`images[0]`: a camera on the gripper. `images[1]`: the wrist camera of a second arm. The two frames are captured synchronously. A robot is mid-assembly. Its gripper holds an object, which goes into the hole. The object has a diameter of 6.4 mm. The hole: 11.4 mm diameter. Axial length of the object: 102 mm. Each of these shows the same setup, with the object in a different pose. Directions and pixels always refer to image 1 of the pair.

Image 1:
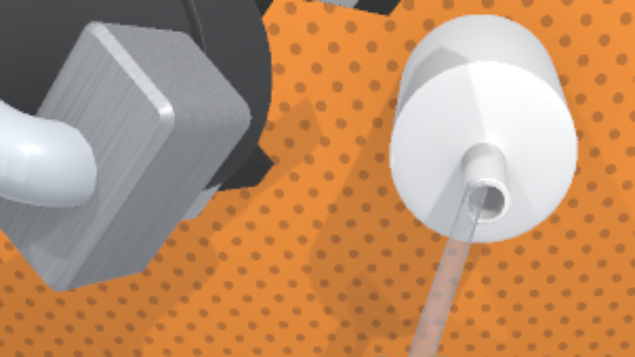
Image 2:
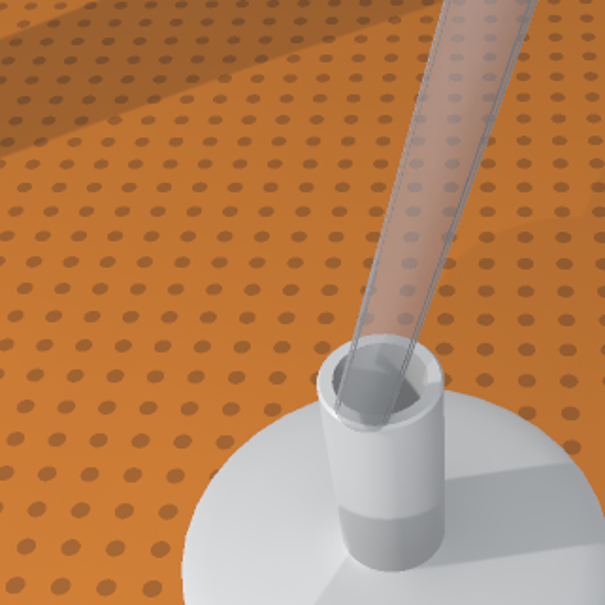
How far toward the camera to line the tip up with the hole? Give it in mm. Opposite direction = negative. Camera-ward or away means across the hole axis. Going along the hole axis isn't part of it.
-5

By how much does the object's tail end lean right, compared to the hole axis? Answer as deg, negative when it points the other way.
-13
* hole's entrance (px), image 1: (486, 202)

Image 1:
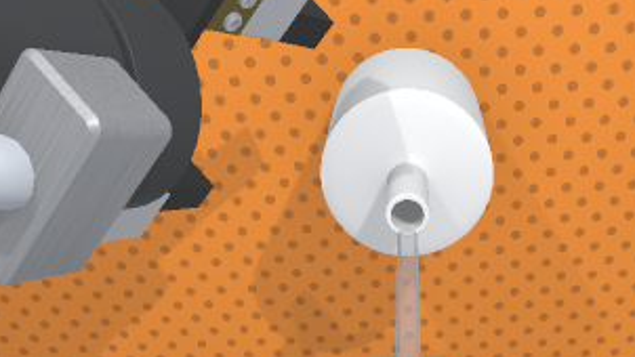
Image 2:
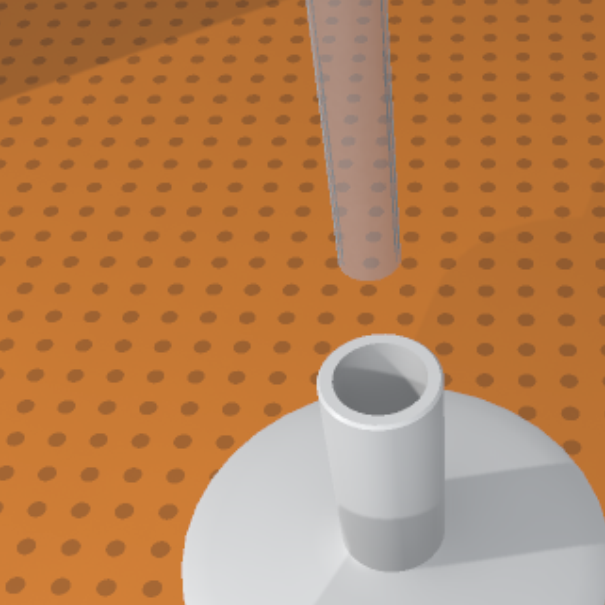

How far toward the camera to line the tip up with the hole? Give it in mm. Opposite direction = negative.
0

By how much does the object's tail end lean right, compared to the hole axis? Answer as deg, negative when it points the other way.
0
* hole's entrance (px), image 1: (407, 215)

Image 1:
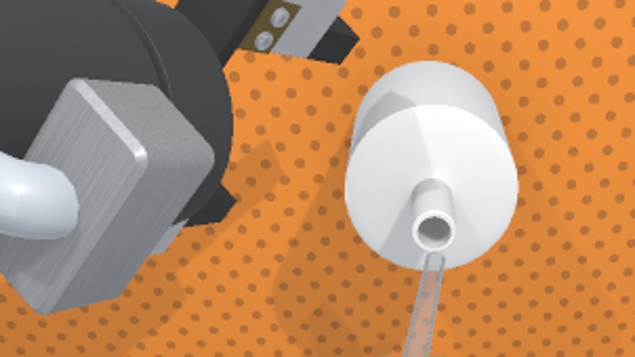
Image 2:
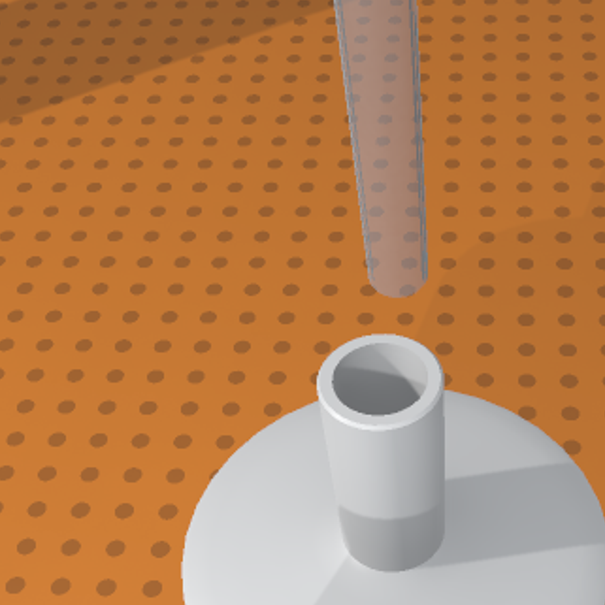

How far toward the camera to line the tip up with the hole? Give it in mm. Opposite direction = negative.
4

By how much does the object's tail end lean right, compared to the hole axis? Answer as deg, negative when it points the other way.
-5
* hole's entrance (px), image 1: (434, 232)

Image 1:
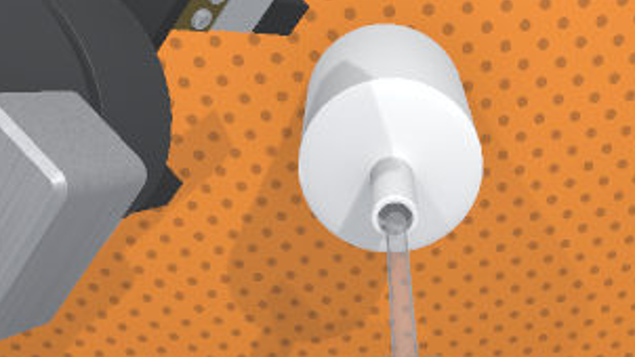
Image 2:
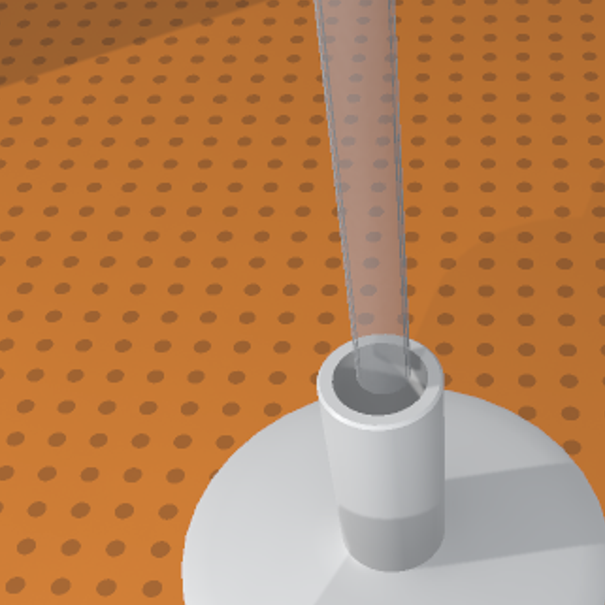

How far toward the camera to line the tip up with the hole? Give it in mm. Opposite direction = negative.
1

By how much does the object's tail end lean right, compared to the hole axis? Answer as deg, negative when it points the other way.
0
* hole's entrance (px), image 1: (395, 218)

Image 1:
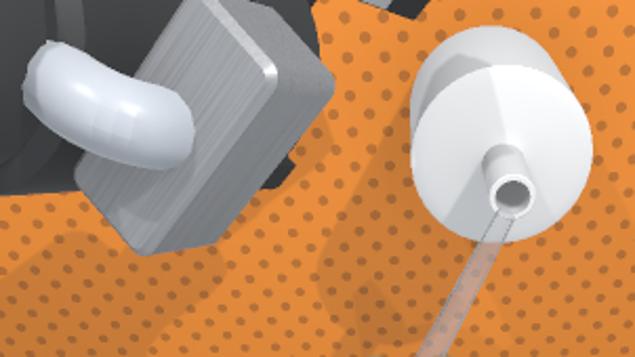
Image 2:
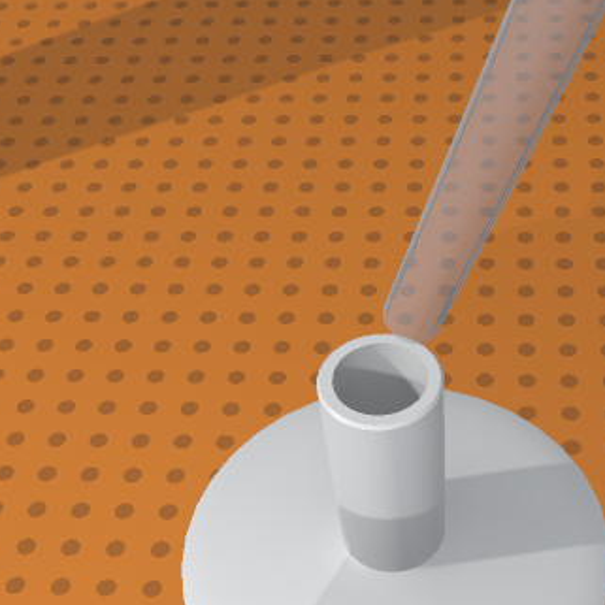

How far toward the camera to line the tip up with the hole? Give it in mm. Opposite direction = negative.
1

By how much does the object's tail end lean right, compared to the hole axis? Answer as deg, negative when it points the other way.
-21
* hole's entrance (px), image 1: (512, 197)
